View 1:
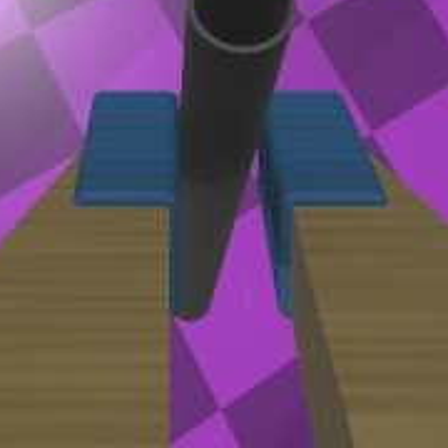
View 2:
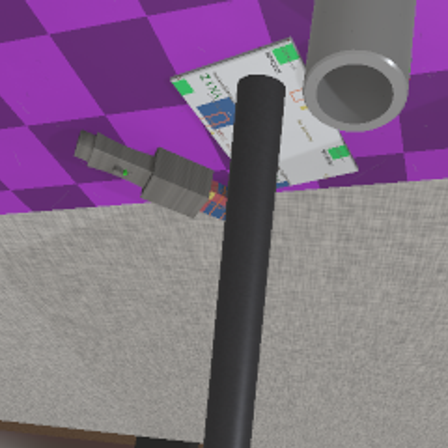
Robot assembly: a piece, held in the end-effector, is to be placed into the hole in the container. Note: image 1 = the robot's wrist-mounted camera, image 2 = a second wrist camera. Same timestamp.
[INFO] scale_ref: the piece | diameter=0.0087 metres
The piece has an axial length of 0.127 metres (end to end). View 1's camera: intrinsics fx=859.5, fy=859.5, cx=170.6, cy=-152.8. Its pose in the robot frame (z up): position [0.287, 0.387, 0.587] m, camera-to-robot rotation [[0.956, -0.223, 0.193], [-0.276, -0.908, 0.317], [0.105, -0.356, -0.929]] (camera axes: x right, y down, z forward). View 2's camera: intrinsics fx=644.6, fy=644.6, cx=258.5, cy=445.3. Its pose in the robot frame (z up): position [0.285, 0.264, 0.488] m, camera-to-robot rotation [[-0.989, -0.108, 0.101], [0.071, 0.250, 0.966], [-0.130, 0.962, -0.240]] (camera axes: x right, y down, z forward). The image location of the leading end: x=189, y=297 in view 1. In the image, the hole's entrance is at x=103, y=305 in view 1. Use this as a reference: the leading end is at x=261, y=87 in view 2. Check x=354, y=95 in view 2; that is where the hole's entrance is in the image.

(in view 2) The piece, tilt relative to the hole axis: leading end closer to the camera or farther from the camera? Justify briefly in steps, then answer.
If it were straight, the piece would be seen about 47° from end-on
It's seen about 64° from end-on
Its tail end leans 64 - 47 = 17° farther from the camera, so its leading end points closer to the camera
=> Closer
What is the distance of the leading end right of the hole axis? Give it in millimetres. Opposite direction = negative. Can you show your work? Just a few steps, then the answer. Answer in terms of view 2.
Leading end at x=261, y=87, hole at x=354, y=95
Gap along the axis ≈ 2.3 mm
Pushed straight in, it lands at x=263, y=76
Its miss has a component of 92.8 px left
Scale that way ≈ 5.51 px/mm
Offset = 92.8 / 5.51 = 16.8 mm
=> -16.8
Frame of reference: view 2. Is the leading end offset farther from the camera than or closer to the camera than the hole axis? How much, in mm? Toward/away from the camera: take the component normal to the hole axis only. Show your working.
Leading end at x=261, y=87, hole at x=354, y=95
Gap along the axis ≈ 2.3 mm
Pushed straight in, it lands at x=263, y=76
Its miss has a component of 6.8 px closer to the camera
Scale that way ≈ 4.33 px/mm
Offset = 6.8 / 4.33 = 1.6 mm
=> Closer, 1.6 mm
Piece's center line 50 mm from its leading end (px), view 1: x=200, y=235
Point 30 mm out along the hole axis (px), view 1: x=109, y=330
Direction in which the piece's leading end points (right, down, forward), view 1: [-0.02, 0.60, 0.80]
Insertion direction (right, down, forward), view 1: [-0.10, 0.36, 0.93]
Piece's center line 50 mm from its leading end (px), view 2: x=234, y=365
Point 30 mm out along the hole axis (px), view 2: x=337, y=241
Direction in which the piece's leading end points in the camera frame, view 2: [0.10, -0.99, -0.05]
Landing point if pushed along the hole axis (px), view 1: x=188, y=295
